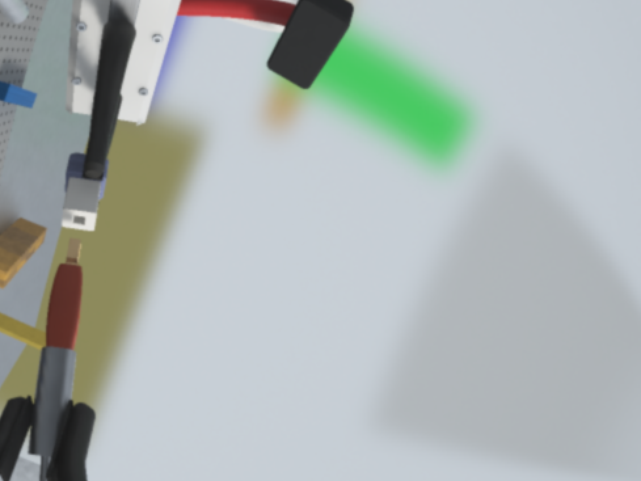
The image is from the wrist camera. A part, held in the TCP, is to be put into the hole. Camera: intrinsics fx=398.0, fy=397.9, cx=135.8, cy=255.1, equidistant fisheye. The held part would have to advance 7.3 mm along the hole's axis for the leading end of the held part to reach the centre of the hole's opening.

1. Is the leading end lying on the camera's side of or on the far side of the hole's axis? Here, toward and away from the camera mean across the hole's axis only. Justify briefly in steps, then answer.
Leading end at (75, 242), hole at (78, 220)
Gap along the axis ≈ 7.3 mm
Pushed straight in, it lands at (78, 223)
Its miss has a component of 3.7 px away from the camera
Scale that way ≈ 1.35 px/mm
Offset = 3.7 / 1.35 = 2.7 mm
Answer: far side
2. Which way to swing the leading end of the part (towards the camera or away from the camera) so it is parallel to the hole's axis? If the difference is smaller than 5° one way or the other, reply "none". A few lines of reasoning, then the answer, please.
If it were straight, the part would be seen about 65° from end-on
It's seen about 58° from end-on
Its back end leans 65 - 58 = 7° towards the camera, so its leading end points away from the camera
Answer: towards
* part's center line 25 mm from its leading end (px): (64, 310)
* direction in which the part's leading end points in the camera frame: [0.06, -0.86, 0.51]
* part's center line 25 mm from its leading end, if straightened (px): (64, 312)
